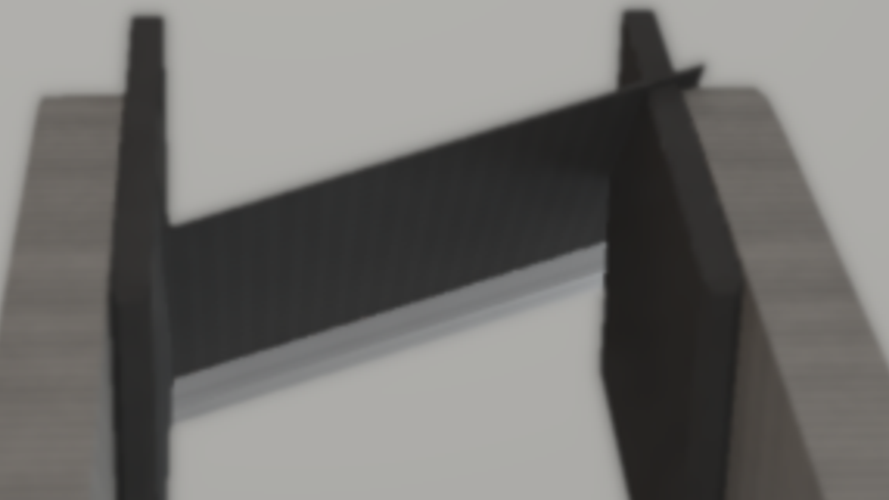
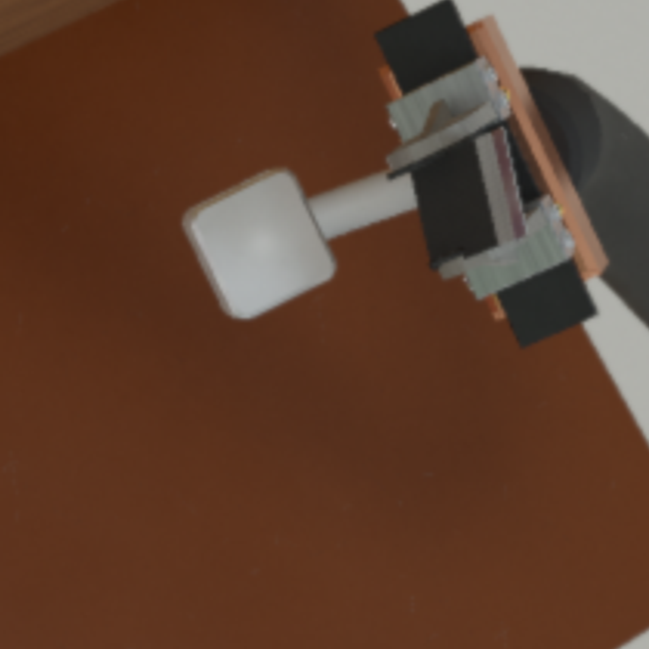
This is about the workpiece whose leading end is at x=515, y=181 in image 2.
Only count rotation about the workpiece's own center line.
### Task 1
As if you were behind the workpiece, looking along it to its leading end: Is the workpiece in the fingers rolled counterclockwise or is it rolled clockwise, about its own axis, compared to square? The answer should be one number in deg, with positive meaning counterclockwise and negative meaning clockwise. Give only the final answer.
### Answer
17
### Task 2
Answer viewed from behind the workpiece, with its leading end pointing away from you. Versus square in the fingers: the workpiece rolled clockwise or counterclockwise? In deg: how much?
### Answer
17° counterclockwise
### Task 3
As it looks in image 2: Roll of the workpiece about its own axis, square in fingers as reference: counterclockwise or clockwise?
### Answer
clockwise
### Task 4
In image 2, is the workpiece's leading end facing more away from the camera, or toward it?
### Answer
toward
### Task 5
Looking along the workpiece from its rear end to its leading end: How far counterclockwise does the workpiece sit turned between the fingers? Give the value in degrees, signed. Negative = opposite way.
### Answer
17
